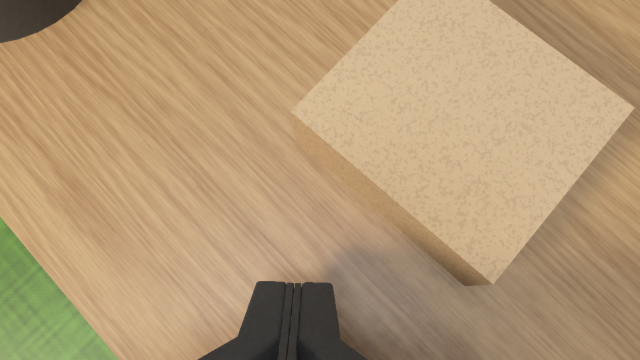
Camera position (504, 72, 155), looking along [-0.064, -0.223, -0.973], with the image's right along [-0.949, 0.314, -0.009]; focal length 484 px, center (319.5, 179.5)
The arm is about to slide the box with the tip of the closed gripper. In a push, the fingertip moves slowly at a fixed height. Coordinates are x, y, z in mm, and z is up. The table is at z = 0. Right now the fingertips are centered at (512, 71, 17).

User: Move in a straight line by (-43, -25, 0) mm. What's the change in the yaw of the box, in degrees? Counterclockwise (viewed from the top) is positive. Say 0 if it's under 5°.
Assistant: 0
